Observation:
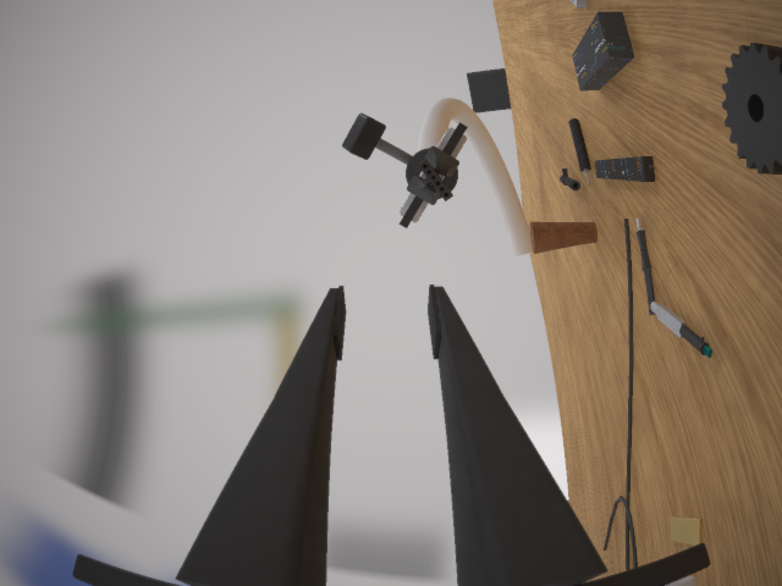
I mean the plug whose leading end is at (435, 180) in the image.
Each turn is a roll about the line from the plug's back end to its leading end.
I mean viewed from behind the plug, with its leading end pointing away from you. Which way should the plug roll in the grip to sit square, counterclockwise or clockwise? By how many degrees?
clockwise, 22.6 degrees
